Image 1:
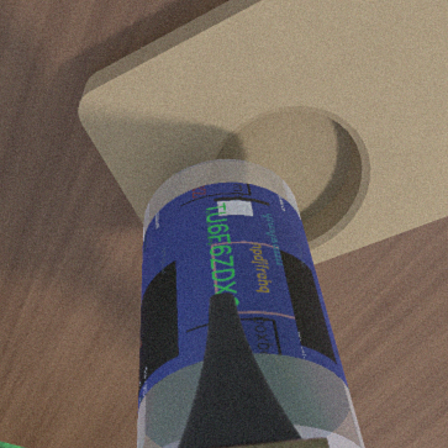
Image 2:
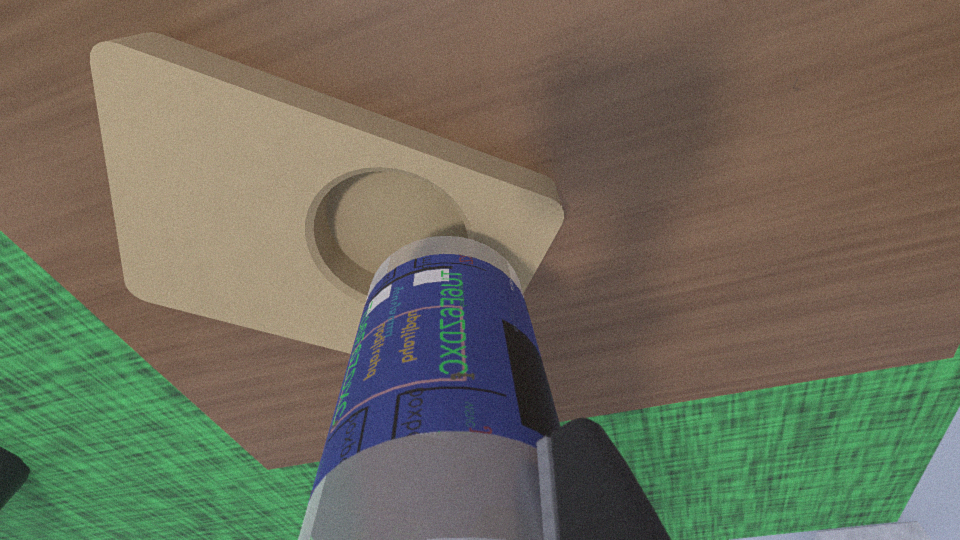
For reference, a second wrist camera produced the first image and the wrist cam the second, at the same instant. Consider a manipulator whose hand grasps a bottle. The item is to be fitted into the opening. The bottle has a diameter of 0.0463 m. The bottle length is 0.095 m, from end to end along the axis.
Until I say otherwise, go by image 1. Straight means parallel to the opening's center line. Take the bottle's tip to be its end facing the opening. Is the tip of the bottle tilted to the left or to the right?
The tip is tilted to the right.

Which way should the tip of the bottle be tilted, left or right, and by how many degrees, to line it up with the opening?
Left, 2 degrees

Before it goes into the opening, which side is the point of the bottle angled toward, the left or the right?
It's angled toward the right.

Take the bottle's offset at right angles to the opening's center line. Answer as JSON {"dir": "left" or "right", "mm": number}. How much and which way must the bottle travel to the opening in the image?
{"dir": "right", "mm": 21.5}

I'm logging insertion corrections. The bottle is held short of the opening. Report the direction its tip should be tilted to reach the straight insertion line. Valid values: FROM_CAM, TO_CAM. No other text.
FROM_CAM

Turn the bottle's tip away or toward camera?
away

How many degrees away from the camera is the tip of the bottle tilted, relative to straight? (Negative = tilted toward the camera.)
-7°
